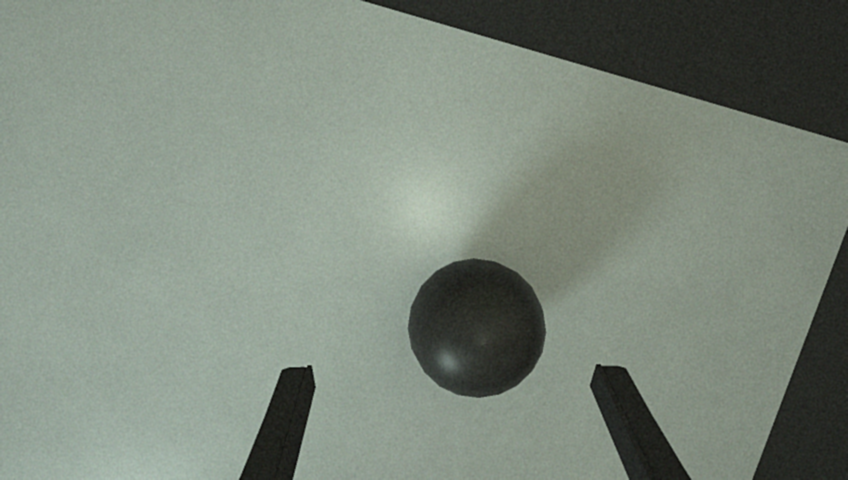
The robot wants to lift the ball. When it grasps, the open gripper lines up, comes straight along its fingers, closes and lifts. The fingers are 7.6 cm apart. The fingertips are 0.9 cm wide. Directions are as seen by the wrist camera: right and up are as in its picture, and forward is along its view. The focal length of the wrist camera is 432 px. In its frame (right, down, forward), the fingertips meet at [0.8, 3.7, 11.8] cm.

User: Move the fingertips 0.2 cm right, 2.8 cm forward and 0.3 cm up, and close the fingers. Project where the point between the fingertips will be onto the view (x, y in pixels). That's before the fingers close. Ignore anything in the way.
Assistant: [454, 339]

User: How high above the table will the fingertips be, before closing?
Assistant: 3.0 cm

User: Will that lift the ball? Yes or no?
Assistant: Yes

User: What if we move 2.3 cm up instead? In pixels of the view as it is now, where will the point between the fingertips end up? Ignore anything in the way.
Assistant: [453, 290]

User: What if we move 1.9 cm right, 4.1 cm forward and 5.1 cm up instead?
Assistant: [498, 200]
